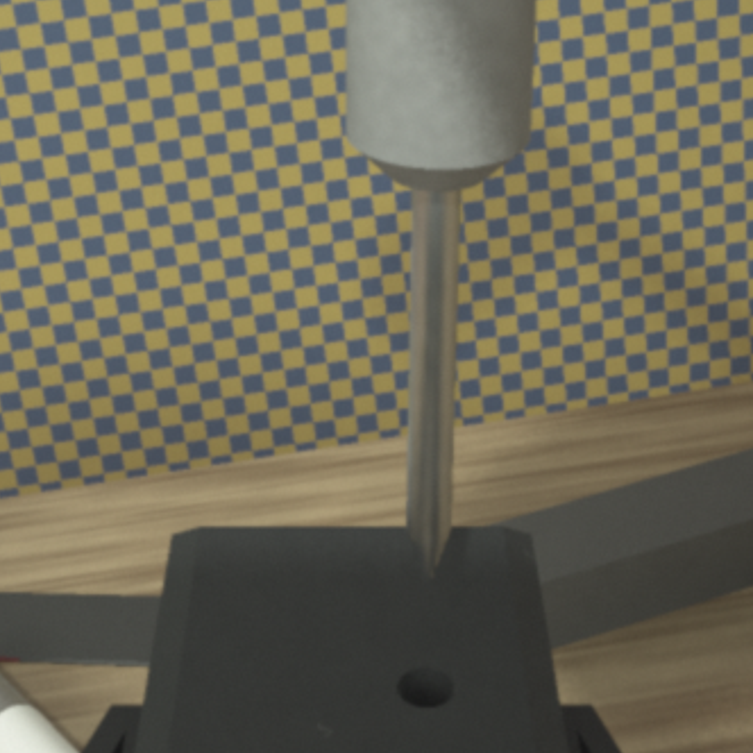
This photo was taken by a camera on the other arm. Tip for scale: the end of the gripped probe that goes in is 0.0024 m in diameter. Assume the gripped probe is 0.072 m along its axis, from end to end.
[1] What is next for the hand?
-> It's lined up and straight, so slide it straight in.

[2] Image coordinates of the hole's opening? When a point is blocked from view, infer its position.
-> [426, 687]

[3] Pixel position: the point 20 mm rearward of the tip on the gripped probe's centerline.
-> [435, 241]

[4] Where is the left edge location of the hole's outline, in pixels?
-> [397, 686]

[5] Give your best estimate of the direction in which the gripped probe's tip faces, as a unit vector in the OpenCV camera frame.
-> [0.00, 0.94, 0.35]

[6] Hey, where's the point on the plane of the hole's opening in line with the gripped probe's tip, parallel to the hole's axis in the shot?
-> [425, 688]

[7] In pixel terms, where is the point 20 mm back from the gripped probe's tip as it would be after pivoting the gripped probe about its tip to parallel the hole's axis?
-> [434, 242]

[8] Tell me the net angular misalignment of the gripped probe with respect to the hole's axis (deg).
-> 0 deg
